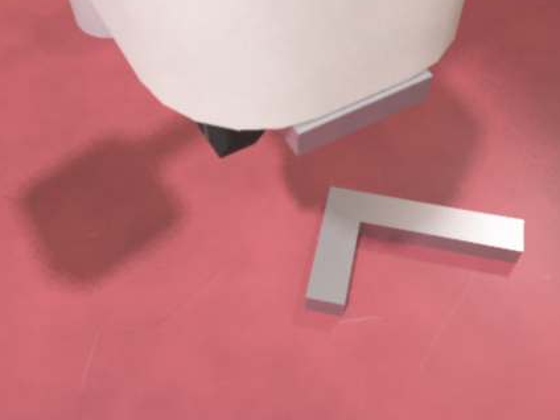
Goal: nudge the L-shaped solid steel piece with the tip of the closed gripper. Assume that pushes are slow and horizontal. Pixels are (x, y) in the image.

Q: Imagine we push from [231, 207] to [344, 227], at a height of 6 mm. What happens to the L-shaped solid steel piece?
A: It slides along with almost no turn.

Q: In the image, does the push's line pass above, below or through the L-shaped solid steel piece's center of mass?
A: Through it

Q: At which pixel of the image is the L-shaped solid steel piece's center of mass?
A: [394, 236]
